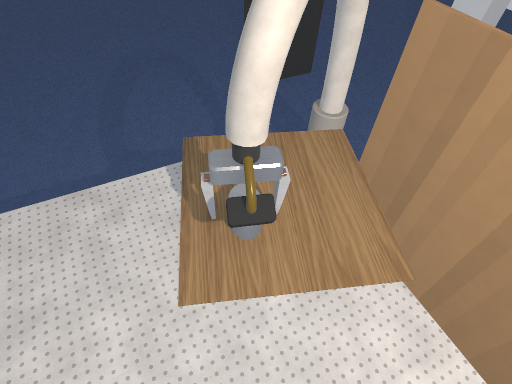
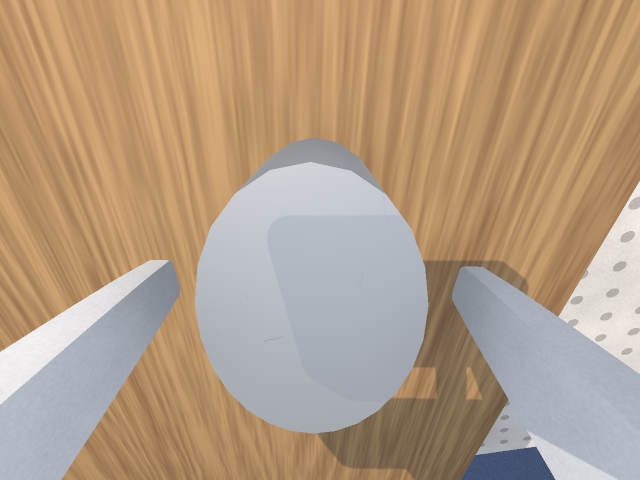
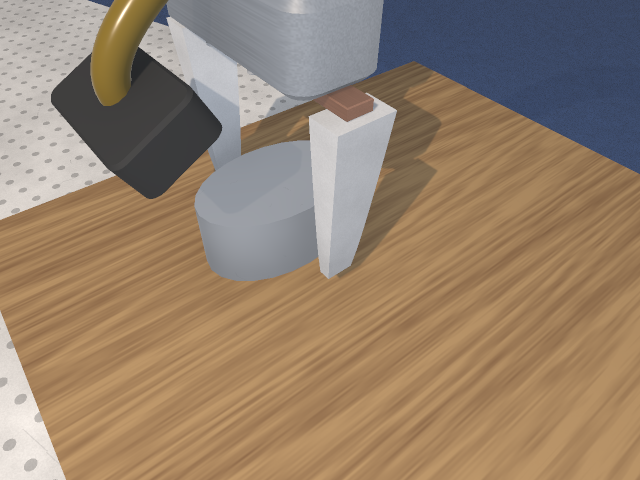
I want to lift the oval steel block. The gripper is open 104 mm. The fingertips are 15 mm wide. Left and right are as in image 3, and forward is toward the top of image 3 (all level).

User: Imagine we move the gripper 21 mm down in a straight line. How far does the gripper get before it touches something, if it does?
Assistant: About 16 mm
